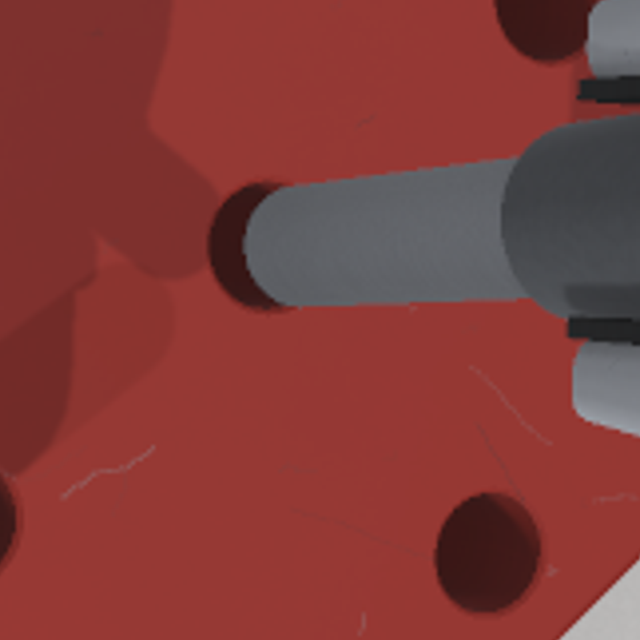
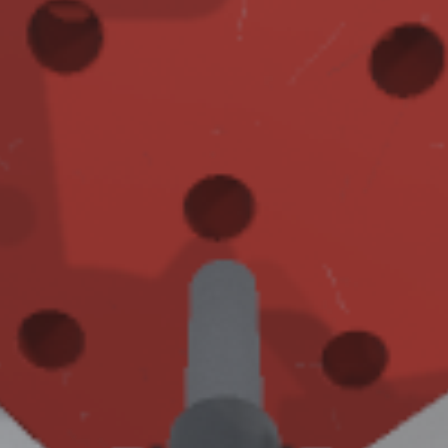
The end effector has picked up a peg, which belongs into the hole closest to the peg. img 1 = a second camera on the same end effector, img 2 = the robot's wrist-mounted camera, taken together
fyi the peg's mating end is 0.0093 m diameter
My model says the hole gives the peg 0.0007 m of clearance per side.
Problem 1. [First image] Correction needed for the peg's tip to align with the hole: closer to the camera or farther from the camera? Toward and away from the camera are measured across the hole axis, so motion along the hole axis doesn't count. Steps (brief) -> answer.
The first image: tip at (300, 246), hole at (270, 245)
The second image: tip at (223, 289), hole at (218, 209)
Let g be the gap along the axis, d the offset away from the first image's camera, and s the offset downward in the first image
s ≈ -0.1 mm
In the first image it looks 2.3 mm out along the axis: 0.43 g + 0.9 d = 2.3
In the second image it looks 11.3 mm out along the axis: 0.39 g - 0.91 d + 0.16 s = 11.3
Solving: g = 16.5 mm, d = -5.3 mm
Final answer: Farther
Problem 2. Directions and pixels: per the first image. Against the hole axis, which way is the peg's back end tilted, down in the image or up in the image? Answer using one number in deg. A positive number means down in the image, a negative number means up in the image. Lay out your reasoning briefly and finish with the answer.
Tip at (300, 246)
30 mm back along its center line: (499, 229)
If it were straight, that would be at (497, 256)
The difference has a component of 26.2 px up in the image
At about 14.97 px/mm, that's 26.2 / 14.97 = 1.8 mm
Its back end leans asin(1.8 / 30) = 3° that way, so its tip points down in the image
Final answer: -3
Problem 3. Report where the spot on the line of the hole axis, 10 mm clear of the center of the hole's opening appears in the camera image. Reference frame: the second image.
(222, 236)
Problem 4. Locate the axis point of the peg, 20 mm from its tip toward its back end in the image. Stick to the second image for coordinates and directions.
(223, 357)
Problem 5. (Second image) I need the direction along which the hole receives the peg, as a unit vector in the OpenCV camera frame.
[0.00, -0.49, 0.87]
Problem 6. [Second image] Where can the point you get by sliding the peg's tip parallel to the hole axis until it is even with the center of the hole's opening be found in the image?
(217, 241)
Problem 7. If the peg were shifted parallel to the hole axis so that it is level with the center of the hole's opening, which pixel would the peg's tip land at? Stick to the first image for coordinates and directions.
(211, 242)
